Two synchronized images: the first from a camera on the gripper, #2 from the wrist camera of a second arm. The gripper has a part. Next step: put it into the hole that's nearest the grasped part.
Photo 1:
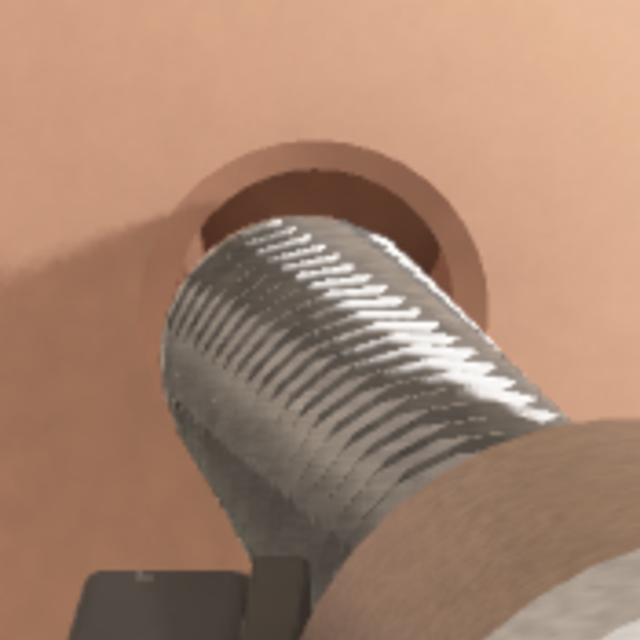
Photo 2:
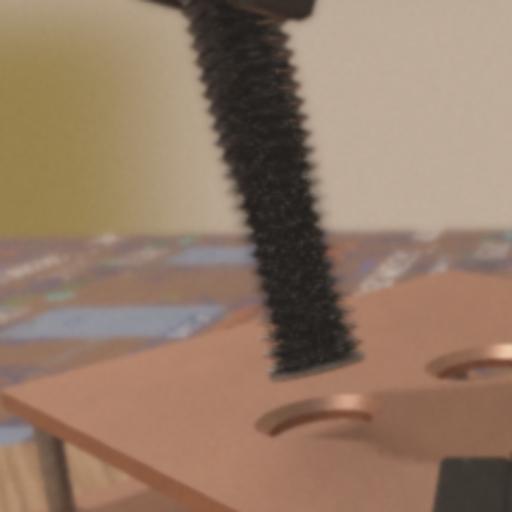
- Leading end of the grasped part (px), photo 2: (318, 370)
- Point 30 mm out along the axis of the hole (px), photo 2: (293, 229)
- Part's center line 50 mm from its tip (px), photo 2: (244, 56)
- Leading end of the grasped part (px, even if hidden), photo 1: (295, 348)
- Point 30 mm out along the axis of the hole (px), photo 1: (302, 447)

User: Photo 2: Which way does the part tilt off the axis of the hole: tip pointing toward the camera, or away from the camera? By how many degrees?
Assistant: Toward, 11°

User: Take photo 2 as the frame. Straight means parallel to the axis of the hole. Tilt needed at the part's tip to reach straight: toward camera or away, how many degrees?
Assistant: Away, 11°
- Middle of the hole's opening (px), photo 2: (319, 415)
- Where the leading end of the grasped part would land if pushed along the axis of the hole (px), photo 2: (324, 416)
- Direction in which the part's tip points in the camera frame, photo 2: [0.22, 0.97, 0.03]
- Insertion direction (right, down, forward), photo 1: [-0.09, -0.14, 0.99]
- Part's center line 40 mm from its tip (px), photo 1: (460, 560)
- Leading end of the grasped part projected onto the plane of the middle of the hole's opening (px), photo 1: (299, 318)
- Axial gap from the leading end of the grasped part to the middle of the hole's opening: 7.5 mm
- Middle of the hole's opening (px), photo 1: (314, 311)
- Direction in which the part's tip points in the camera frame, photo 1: [-0.29, -0.14, 0.95]

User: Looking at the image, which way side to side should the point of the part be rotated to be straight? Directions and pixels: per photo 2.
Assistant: Left

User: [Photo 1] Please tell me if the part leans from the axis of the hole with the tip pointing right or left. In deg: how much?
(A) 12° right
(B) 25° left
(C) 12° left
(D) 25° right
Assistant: C

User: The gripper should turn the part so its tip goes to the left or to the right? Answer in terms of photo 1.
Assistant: So the tip goes to the right.

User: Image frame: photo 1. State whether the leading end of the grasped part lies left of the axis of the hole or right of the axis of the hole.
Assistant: Left

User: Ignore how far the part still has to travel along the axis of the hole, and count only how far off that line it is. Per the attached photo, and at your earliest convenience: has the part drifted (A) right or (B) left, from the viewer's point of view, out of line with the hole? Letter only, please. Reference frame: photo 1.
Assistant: B
